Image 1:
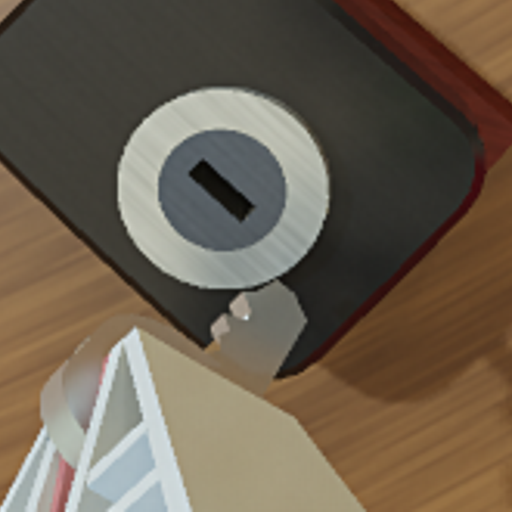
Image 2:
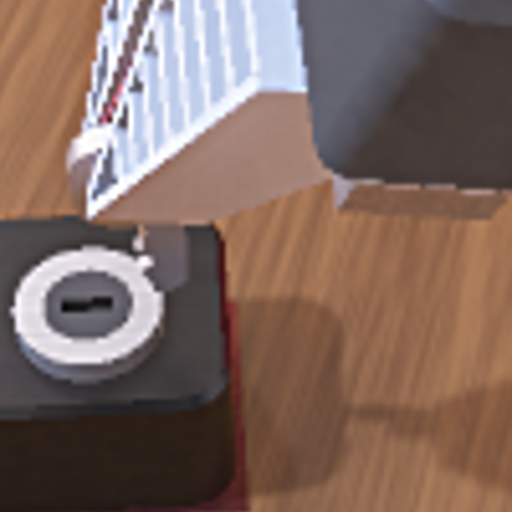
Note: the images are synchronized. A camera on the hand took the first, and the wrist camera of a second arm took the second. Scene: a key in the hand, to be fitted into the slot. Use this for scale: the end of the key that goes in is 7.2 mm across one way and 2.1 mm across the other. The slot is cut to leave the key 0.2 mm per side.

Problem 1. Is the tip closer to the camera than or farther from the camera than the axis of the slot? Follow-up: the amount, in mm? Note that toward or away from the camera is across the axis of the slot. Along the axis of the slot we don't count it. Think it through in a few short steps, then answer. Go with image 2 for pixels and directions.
Tip at (162, 285), slot at (87, 305)
Gap along the axis ≈ 6.7 mm
Pushed straight in, it lands at (164, 315)
Its miss has a component of 18.5 px closer to the camera
Scale that way ≈ 5.36 px/mm
Offset = 18.5 / 5.36 = 3.5 mm
Answer: closer, 3.5 mm
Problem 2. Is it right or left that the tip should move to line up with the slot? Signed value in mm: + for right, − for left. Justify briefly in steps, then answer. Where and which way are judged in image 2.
Tip at (162, 285), slot at (87, 305)
Gap along the axis ≈ 6.7 mm
Pushed straight in, it lands at (164, 315)
Its miss has a component of 75.8 px right
Scale that way ≈ 6.91 px/mm
Offset = 75.8 / 6.91 = 11.0 mm
Answer: -11.0
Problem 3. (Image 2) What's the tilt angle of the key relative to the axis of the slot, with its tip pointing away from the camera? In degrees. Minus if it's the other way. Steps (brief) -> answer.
Tip at (162, 285)
10 mm back along its center line: (160, 252)
If it were straight, that would be at (158, 238)
The difference has a component of 13.0 px closer to the camera
At about 5.46 px/mm, that's 13.0 / 5.46 = 2.4 mm
Its rear end leans asin(2.4 / 10) = 14° that way, so its tip points farther from the camera
Answer: 14
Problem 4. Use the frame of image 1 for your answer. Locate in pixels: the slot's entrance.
(221, 190)
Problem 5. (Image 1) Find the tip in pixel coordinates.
(278, 293)
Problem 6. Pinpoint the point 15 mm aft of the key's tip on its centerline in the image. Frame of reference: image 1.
(238, 354)
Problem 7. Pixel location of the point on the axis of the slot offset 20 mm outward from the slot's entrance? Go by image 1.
(193, 221)
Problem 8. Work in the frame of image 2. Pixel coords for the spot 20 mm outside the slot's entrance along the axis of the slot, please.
(75, 212)
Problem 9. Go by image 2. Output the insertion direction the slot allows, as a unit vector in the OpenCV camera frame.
[0.06, 0.72, 0.69]
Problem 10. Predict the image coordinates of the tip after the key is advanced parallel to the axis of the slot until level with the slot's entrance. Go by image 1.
(284, 279)
